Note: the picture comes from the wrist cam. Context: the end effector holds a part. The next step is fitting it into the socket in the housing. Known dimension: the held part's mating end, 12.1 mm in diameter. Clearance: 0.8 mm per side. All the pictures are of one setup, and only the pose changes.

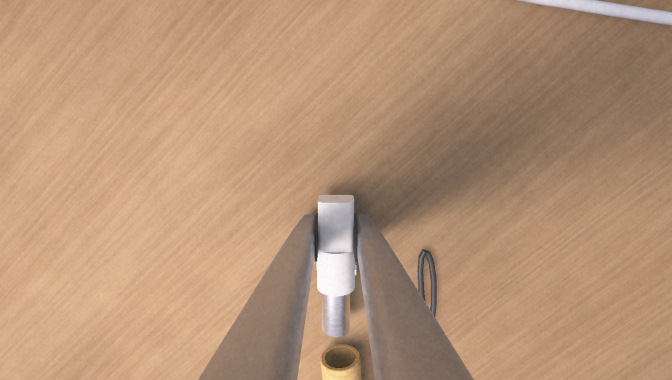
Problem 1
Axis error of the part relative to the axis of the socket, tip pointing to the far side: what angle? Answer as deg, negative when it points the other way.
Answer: -0.5
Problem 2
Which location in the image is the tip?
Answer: (336,329)
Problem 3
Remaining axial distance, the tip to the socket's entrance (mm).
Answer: 14.2 mm

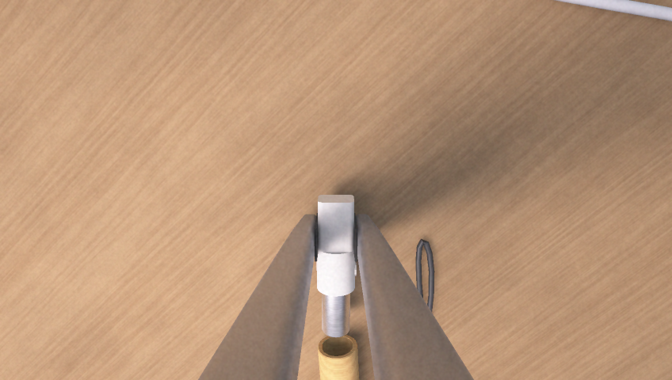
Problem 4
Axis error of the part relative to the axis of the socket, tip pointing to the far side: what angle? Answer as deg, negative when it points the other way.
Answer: +0.2
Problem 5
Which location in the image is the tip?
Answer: (336,329)
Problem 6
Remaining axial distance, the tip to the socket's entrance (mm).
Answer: 9.6 mm

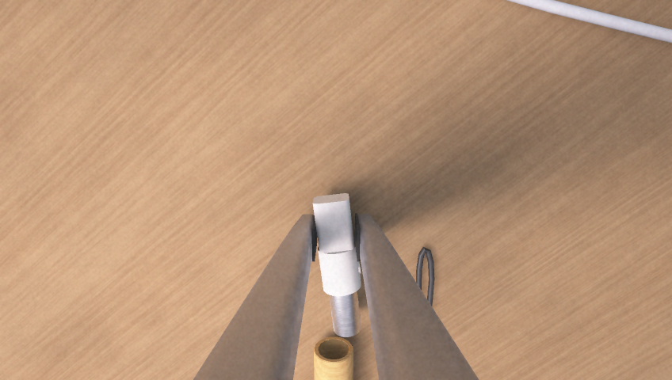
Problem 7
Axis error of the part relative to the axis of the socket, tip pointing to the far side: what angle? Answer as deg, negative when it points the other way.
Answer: -0.4
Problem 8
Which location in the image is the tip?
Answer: (347,328)
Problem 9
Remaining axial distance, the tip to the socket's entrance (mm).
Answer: 11.2 mm

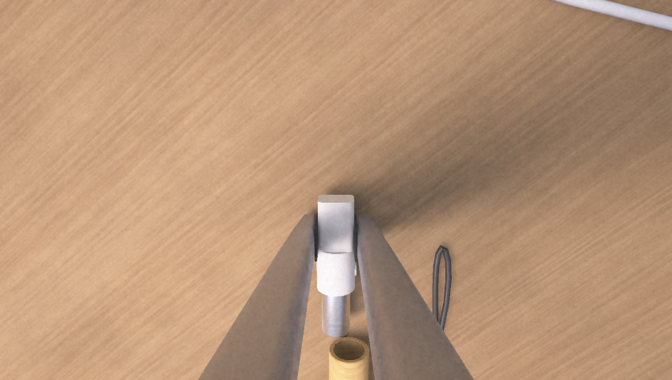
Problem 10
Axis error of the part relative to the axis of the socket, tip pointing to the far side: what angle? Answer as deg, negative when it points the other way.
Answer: 0.0
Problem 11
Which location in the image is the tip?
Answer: (335,329)
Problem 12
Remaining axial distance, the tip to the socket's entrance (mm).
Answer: 9.1 mm

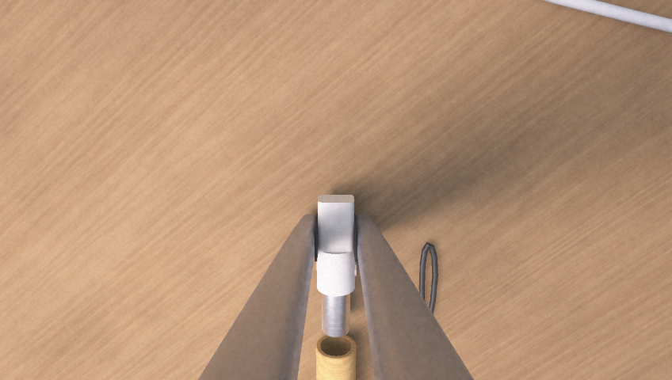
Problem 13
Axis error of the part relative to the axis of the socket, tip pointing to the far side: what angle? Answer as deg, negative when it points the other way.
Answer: 0.0
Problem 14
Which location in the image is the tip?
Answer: (336,329)
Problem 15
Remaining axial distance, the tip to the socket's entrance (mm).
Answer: 8.1 mm
